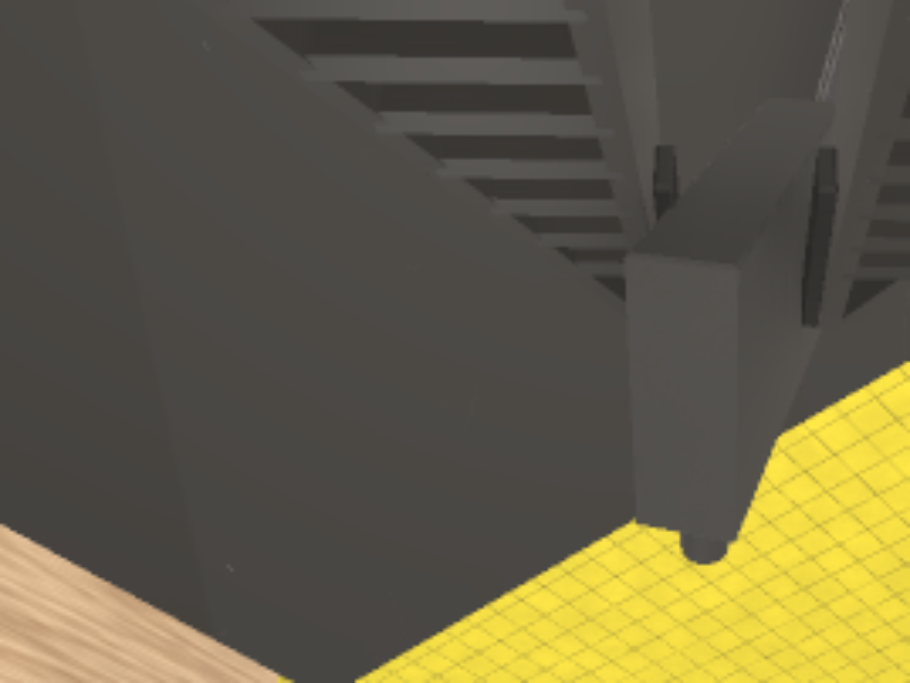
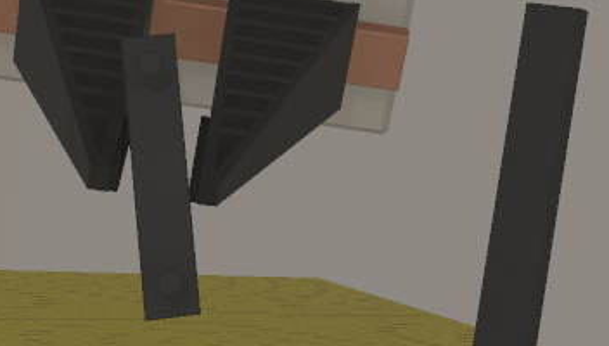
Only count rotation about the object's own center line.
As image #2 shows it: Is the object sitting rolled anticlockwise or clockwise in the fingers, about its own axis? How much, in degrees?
Anticlockwise, 14 degrees

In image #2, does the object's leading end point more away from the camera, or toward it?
Toward

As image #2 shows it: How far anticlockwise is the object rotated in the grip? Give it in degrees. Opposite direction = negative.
14
